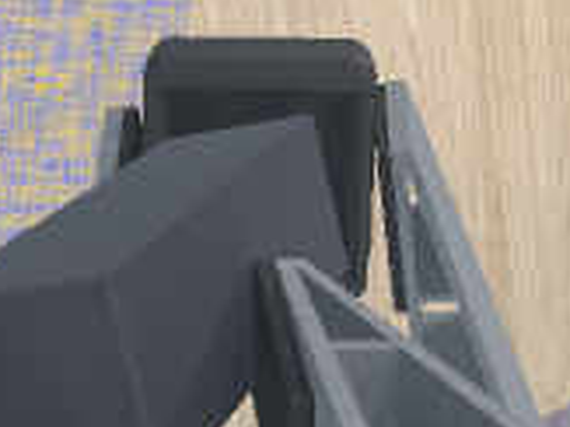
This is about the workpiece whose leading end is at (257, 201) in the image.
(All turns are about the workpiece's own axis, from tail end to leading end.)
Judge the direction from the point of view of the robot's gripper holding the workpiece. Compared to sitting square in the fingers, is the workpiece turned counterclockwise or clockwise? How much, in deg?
counterclockwise, 15 degrees

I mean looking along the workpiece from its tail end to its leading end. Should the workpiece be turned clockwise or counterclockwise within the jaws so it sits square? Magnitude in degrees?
clockwise, 15 degrees

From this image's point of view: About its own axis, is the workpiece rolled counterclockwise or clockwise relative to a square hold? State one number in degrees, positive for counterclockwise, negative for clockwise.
15

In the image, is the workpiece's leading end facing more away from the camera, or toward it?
away
